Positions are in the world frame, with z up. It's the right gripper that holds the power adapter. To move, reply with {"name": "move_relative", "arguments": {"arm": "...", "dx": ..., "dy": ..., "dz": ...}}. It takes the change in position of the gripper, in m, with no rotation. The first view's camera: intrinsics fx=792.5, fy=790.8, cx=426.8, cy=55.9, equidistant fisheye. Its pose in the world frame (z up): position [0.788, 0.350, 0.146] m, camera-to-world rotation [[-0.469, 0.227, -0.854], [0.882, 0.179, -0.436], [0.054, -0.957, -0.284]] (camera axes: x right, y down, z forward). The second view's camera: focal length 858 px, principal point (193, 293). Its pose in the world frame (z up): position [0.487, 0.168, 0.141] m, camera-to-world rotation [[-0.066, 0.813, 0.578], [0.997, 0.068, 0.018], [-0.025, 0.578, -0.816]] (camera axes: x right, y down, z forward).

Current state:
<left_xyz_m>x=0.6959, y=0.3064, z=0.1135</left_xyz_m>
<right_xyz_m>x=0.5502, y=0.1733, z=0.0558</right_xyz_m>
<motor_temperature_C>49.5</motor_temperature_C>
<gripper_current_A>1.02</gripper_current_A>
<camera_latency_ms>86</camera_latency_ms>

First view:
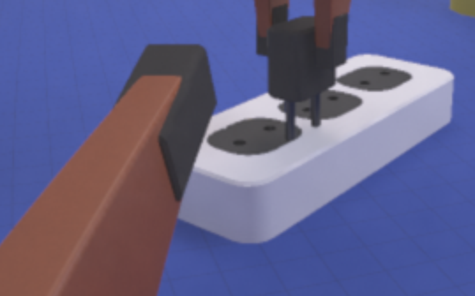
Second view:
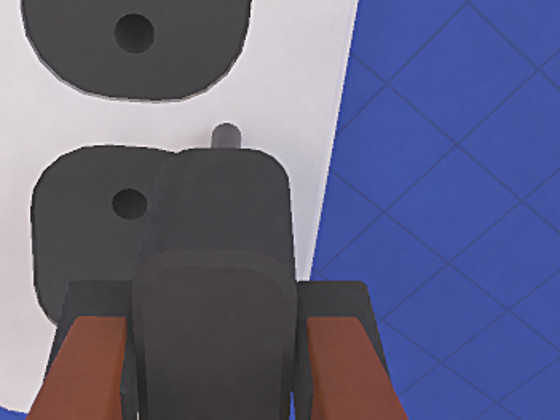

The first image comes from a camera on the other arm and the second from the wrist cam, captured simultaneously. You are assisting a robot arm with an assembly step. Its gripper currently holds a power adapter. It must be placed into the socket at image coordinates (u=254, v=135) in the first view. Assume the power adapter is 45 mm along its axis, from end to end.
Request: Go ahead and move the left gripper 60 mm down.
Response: {"name": "move_relative", "arguments": {"arm": "left", "dx": 0.0000, "dy": 0.0000, "dz": -0.0600}}
